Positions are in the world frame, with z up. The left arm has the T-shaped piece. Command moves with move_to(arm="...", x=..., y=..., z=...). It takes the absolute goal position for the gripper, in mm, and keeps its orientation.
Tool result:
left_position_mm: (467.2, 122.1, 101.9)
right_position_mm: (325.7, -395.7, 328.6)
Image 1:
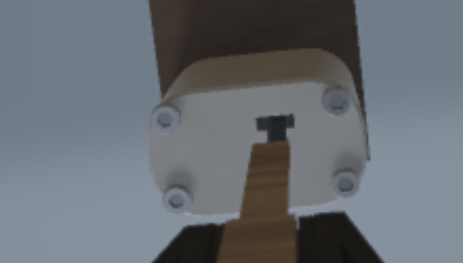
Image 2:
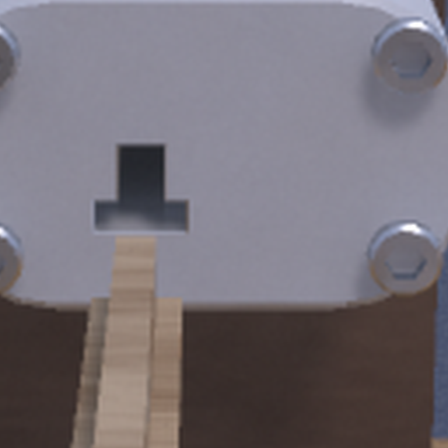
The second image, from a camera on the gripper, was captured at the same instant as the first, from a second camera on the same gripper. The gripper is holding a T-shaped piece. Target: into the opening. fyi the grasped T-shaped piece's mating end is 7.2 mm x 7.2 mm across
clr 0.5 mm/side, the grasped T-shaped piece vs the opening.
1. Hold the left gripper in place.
move_to(arm="left", x=467.2, y=122.1, z=101.9)
